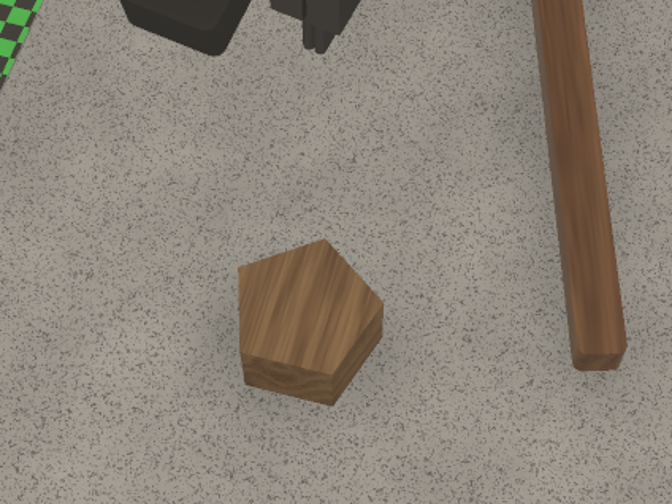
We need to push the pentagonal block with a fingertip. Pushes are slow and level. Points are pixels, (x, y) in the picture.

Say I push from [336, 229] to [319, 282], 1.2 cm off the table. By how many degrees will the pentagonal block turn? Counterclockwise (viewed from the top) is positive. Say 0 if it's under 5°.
0
